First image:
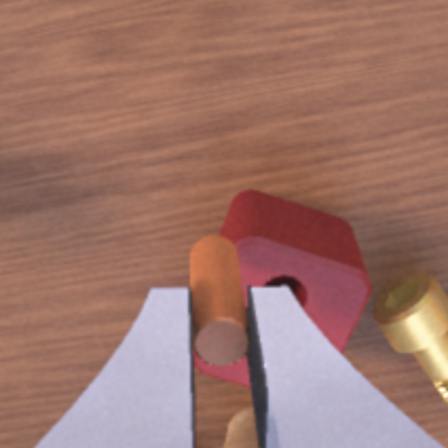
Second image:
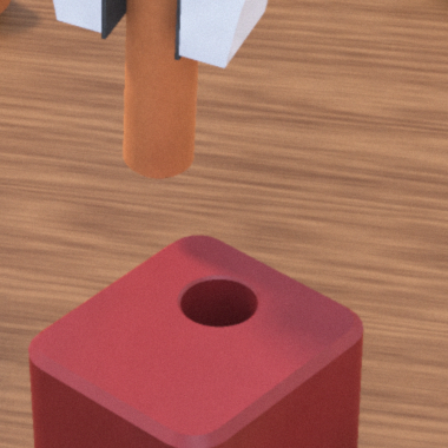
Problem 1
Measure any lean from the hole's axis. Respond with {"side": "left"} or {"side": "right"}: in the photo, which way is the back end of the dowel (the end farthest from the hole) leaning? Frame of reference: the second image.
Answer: {"side": "right"}

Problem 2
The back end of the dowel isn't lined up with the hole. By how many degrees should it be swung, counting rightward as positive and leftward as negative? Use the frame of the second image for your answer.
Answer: -2°

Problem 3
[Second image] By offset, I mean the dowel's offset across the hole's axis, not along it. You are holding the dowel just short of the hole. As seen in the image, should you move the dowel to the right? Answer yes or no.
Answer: Yes

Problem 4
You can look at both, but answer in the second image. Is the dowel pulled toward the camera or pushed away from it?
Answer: pushed

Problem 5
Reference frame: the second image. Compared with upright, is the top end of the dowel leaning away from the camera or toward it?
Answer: toward

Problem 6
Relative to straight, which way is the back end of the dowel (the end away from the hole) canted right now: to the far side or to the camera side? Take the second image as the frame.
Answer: Camera side
